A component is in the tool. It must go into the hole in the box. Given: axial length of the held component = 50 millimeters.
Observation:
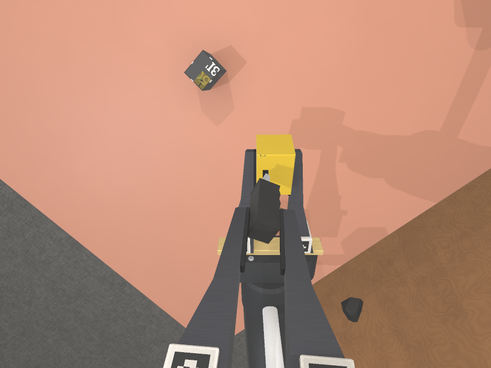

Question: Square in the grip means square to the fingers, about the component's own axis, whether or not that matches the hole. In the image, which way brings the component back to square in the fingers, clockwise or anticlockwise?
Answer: anticlockwise
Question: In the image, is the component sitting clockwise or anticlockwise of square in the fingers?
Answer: clockwise
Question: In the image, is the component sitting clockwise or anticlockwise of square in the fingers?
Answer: clockwise
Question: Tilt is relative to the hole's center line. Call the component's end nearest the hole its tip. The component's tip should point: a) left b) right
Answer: a
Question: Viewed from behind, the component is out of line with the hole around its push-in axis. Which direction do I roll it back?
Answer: Counterclockwise
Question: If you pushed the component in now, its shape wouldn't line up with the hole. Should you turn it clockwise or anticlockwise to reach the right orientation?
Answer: Turn it anticlockwise.
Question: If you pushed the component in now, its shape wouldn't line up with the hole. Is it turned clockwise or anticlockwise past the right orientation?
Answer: It's turned clockwise past it.
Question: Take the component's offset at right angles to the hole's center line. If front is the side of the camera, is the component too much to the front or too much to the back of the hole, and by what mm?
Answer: Too much to the front, 3 mm.
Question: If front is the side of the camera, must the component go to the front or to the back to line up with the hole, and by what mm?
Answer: To the back, 3 mm.
